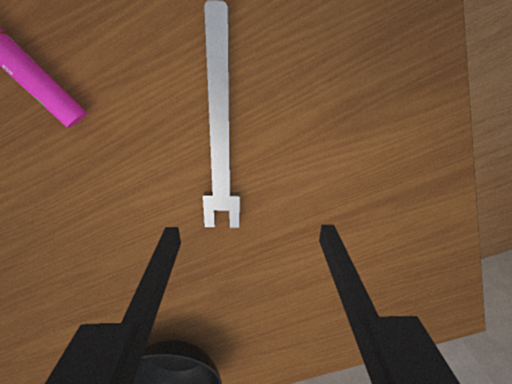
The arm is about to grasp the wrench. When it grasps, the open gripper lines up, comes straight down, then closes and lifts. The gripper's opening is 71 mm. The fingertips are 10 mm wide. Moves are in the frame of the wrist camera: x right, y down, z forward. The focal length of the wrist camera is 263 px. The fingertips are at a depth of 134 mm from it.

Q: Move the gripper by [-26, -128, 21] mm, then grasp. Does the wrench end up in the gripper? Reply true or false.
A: true
